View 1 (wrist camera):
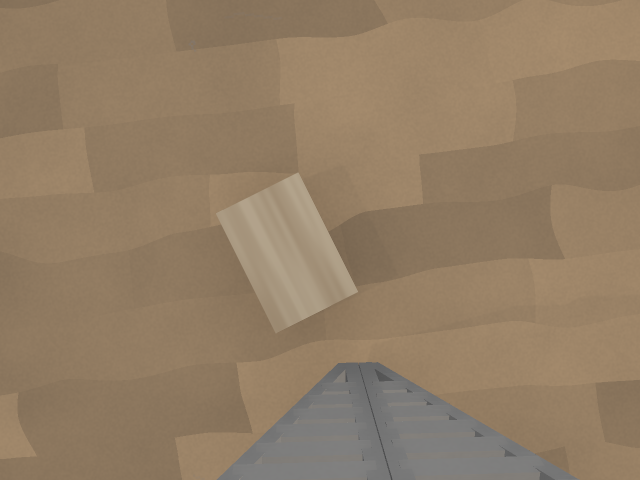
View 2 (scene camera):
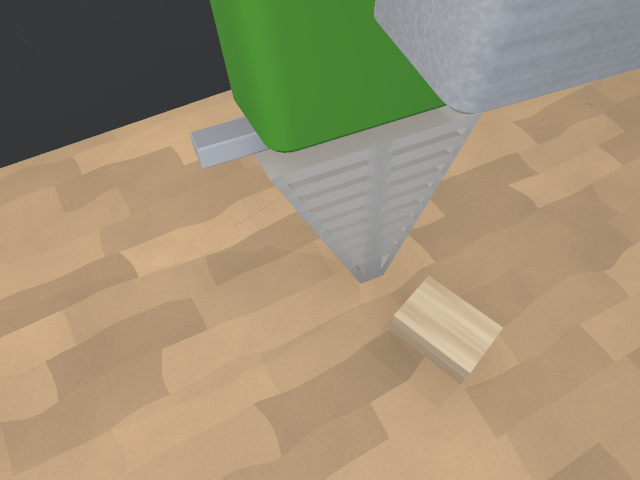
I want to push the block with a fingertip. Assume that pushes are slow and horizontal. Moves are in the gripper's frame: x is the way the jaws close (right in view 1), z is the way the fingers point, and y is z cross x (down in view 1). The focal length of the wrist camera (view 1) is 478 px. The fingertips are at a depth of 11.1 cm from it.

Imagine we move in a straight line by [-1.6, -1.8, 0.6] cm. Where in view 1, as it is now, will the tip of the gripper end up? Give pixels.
[287, 311]

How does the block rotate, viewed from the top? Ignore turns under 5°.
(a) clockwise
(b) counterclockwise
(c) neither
a
